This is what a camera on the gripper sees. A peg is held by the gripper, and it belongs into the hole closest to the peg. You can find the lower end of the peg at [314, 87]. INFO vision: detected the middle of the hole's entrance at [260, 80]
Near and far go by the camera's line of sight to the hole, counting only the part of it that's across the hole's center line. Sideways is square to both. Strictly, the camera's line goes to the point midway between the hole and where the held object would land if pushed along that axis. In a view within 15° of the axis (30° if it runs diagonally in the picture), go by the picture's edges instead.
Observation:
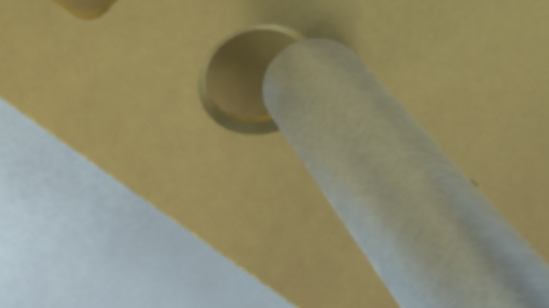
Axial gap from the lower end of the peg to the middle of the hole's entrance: 1.0 mm
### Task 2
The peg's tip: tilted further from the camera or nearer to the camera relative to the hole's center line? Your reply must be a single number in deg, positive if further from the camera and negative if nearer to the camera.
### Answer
8.6
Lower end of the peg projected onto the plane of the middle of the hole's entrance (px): [311, 82]
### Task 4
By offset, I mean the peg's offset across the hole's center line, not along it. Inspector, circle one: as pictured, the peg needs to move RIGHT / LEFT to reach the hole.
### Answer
Left
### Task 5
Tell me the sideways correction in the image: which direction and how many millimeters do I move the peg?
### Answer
Left, 4.7 mm
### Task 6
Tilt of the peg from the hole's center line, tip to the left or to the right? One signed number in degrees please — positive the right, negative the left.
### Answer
-3.9
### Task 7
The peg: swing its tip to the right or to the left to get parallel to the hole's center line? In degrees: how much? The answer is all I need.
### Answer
3.9° right
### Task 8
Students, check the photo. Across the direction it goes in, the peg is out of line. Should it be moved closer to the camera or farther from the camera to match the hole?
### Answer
Closer
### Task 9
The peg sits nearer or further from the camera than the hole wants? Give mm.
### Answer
Further, 2.8 mm.
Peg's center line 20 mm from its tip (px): [367, 154]
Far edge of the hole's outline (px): [280, 121]
